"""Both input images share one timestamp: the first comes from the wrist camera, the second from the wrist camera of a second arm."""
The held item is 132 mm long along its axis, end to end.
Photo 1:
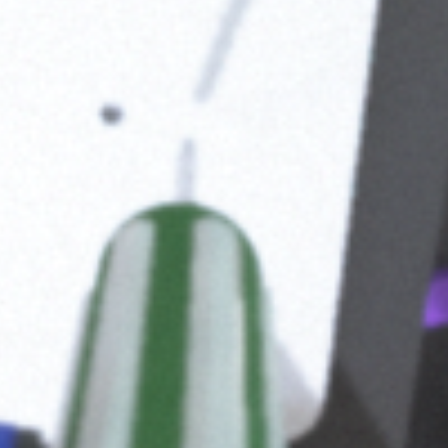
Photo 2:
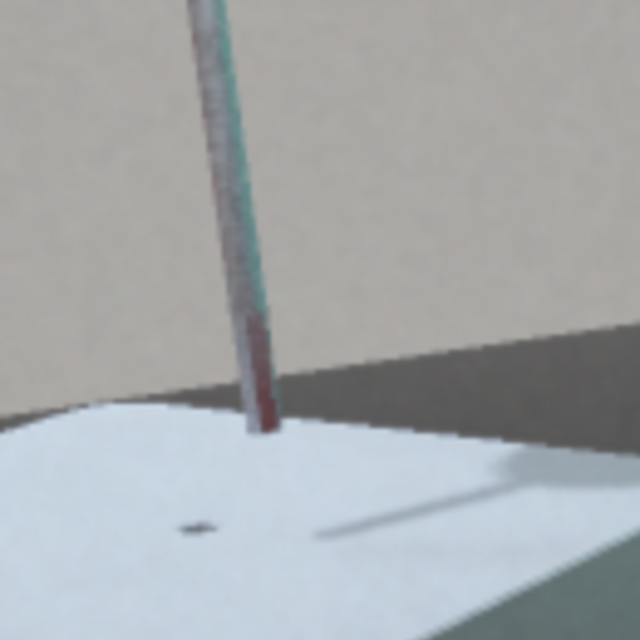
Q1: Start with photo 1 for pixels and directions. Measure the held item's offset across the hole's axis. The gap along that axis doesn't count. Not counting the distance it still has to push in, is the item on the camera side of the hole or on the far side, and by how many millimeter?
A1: On the far side, 4.1 mm.
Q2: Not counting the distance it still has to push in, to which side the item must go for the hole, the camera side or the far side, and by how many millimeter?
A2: To the camera side, 4.1 mm.
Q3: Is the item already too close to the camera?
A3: No
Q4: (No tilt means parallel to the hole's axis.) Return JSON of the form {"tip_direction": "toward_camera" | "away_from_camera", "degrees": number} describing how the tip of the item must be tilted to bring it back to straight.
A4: {"tip_direction": "toward_camera", "degrees": 7}
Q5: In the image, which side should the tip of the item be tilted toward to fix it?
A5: Left
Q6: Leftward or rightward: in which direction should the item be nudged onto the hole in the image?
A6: Leftward
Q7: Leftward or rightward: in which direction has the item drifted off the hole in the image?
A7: Rightward
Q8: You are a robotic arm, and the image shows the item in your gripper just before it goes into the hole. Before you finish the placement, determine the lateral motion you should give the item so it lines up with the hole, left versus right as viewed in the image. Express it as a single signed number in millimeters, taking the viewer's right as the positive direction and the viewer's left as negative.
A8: -8.7 mm
